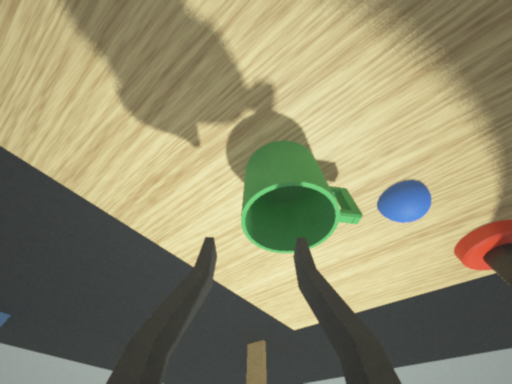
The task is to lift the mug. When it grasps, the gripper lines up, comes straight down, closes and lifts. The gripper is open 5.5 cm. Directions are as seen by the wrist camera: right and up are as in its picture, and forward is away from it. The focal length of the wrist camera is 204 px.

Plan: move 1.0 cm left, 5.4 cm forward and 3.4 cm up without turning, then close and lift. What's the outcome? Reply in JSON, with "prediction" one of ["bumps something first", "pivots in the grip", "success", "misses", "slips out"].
{"prediction": "success"}

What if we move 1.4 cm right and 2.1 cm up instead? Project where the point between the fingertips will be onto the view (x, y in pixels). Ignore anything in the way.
[275, 217]

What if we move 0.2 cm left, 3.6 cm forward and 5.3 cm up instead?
[253, 176]
